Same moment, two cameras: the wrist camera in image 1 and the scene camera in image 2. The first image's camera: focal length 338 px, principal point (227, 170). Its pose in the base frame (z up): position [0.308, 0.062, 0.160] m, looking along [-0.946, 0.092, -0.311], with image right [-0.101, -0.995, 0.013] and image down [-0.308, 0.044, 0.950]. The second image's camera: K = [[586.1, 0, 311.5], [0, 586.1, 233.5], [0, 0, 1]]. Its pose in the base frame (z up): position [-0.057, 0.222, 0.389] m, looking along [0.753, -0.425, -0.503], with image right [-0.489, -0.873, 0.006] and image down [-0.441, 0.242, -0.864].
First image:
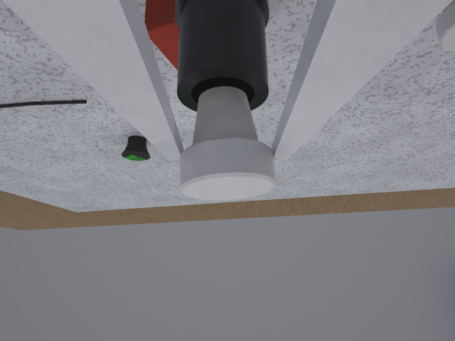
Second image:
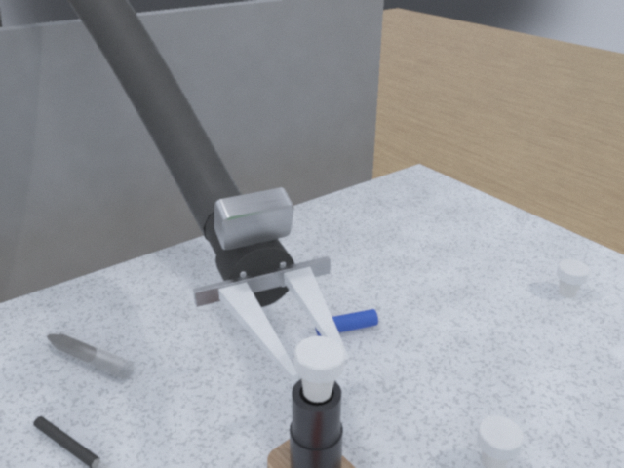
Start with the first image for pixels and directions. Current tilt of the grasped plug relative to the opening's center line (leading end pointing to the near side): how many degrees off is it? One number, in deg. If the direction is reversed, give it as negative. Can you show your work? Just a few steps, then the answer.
Leading end at (222, 99)
30 mm back along its center line: (227, 174)
If it were straight, that would be at (223, 174)
The difference has a component of 0.0 px to the near side
At about 0.85 px/mm, that's 0.0 / 0.85 = 0.0 mm
Its tail end leans asin(0.0 / 30) = 0° that way
Answer: 0
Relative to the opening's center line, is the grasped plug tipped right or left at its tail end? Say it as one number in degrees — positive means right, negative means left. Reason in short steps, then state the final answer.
Leading end at (222, 99)
30 mm back along its center line: (227, 174)
If it were straight, that would be at (223, 174)
The difference has a component of 3.8 px right
At about 2.83 px/mm, that's 3.8 / 2.83 = 1.3 mm
Its tail end leans asin(1.3 / 30) = 2° that way, so its leading end points left
Answer: 2
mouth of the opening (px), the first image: (222, 94)
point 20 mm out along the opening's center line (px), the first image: (223, 143)
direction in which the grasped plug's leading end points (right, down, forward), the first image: [-0.06, -0.95, 0.31]
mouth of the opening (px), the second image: (316, 392)
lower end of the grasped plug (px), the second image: (317, 391)
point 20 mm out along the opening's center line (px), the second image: (317, 370)
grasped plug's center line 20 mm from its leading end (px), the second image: (318, 369)
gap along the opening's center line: 1.5 mm
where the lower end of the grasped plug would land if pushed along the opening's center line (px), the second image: (317, 393)
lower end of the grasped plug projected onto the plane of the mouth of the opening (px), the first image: (222, 96)
